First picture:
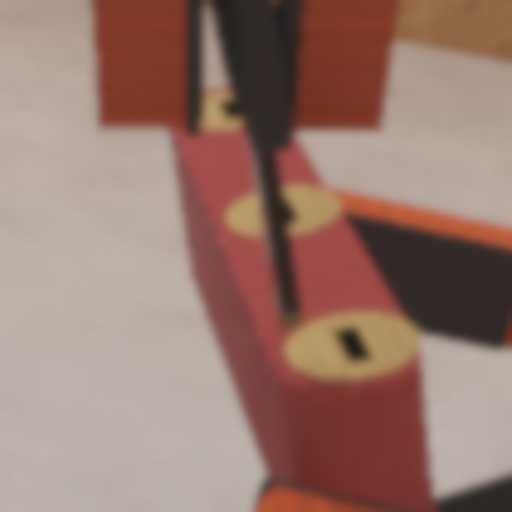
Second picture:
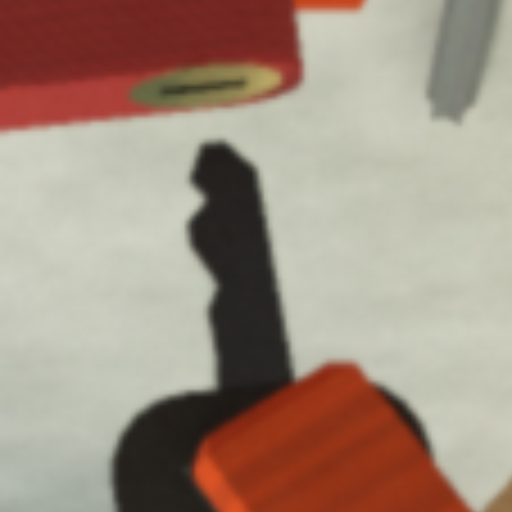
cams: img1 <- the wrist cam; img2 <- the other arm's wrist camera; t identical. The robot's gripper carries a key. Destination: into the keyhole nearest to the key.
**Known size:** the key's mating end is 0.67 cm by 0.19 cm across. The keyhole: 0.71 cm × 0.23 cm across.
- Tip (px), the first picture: (290, 323)
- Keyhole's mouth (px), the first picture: (352, 344)
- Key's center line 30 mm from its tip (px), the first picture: (242, 28)
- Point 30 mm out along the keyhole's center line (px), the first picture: (319, 46)
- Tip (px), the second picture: (211, 143)
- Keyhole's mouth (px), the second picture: (204, 86)
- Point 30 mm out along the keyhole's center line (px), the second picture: (245, 438)
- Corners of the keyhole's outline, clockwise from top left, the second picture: (160, 88), (247, 78), (247, 85), (161, 95)
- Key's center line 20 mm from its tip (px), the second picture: (250, 368)
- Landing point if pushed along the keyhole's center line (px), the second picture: (207, 103)
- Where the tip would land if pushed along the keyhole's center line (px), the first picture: (294, 357)
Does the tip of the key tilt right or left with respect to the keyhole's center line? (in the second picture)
Left
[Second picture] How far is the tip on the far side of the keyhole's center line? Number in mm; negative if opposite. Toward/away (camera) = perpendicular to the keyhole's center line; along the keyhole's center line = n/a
5.7
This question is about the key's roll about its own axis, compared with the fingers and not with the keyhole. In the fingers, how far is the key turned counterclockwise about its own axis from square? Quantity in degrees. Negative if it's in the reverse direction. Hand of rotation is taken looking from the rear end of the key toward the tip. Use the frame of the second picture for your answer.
9
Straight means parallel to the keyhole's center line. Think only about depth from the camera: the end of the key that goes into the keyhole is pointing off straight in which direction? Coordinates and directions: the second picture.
Toward the camera
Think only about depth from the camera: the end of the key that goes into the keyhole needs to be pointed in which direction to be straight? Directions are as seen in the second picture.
Away from the camera
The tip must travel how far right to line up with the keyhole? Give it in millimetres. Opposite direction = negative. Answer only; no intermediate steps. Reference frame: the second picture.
-0.1
